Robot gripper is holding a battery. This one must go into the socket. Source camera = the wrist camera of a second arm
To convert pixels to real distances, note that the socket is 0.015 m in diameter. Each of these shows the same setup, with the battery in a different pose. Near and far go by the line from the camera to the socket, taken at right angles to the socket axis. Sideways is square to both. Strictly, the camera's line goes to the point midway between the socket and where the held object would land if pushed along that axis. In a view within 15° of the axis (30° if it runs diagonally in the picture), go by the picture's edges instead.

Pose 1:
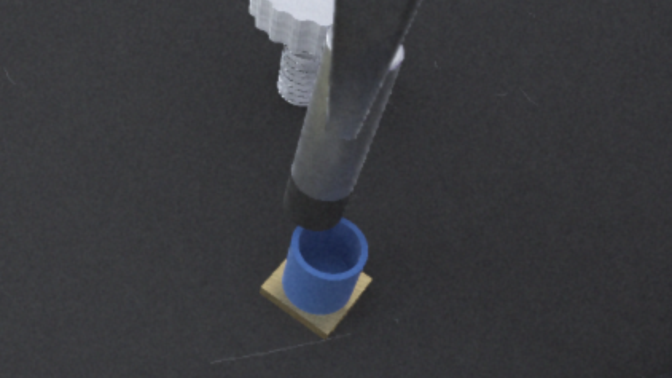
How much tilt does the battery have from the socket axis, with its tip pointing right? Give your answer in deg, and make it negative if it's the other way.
-2

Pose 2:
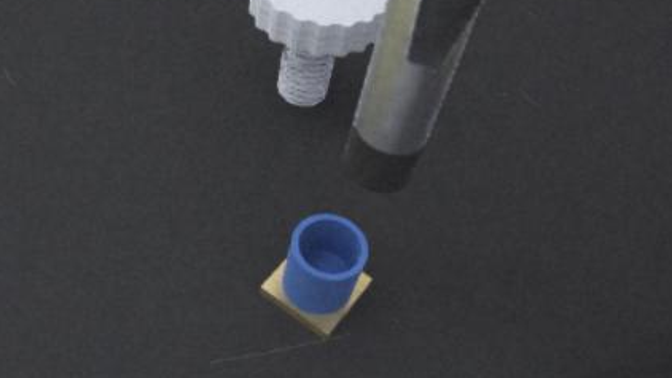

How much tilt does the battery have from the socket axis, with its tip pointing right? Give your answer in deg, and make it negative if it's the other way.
0

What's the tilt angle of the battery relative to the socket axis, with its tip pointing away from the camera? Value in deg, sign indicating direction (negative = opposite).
0

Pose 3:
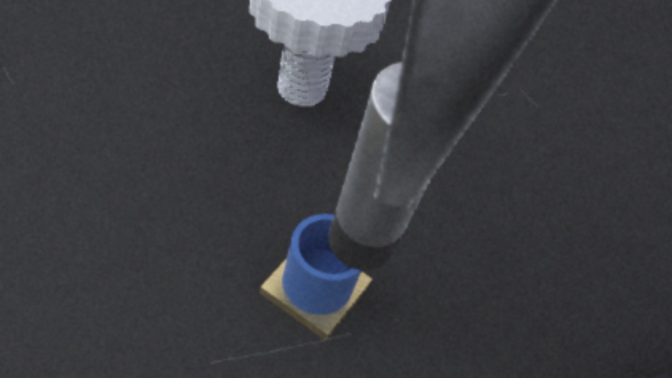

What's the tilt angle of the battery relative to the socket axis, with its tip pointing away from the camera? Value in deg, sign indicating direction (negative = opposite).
8

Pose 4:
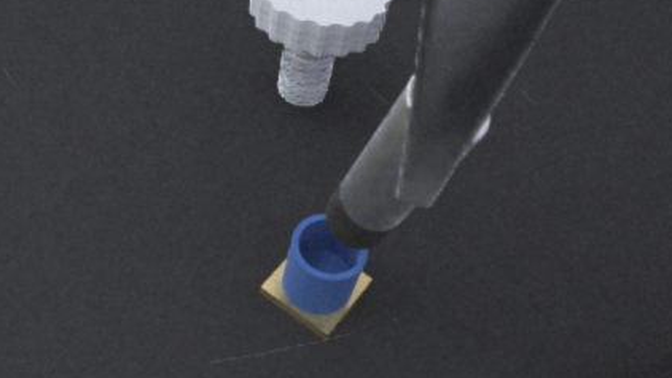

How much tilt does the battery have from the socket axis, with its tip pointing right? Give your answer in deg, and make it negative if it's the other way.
-9

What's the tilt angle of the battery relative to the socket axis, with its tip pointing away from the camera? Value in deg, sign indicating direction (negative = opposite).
12

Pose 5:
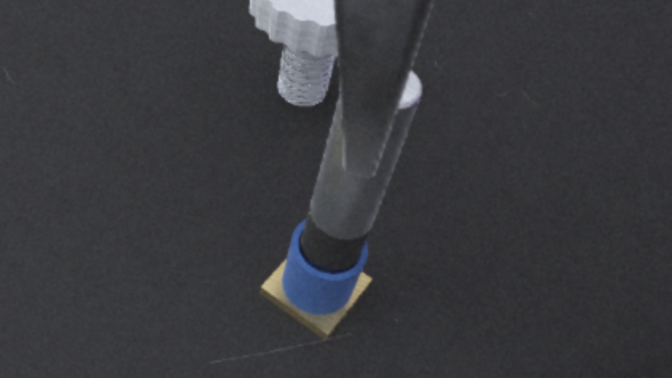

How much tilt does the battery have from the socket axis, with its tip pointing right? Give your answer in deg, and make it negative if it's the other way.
0

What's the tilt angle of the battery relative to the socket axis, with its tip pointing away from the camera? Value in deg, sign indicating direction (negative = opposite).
-3

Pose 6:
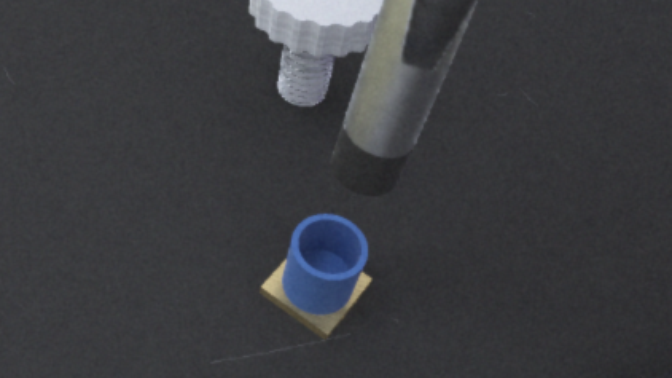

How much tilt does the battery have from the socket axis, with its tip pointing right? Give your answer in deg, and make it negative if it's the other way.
-2

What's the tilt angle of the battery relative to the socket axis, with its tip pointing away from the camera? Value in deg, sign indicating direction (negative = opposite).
-2

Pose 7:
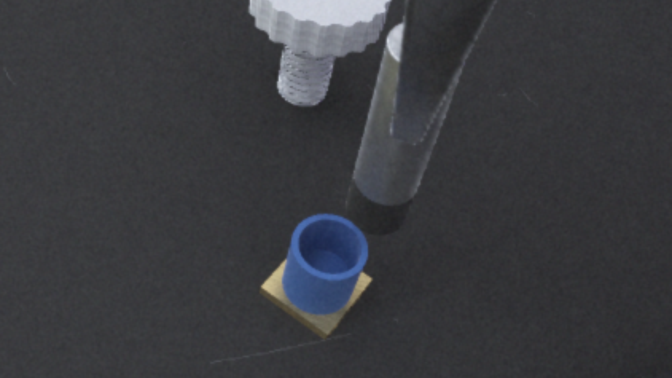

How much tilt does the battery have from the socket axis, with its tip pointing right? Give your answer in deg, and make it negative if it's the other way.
2

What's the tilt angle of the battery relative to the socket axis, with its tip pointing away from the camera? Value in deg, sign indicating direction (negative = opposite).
2

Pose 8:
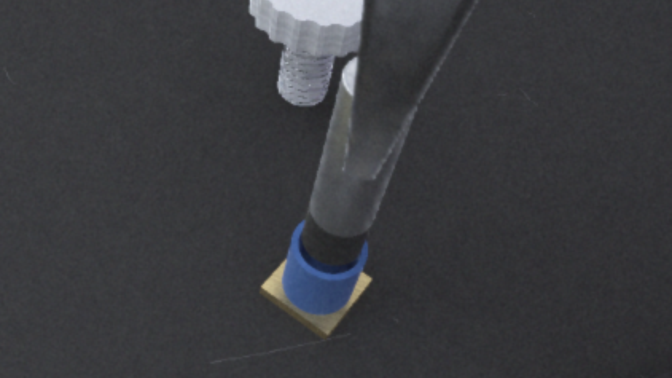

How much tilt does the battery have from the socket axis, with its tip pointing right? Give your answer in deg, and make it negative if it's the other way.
0

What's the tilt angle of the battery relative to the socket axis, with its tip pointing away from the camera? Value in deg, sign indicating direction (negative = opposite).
0
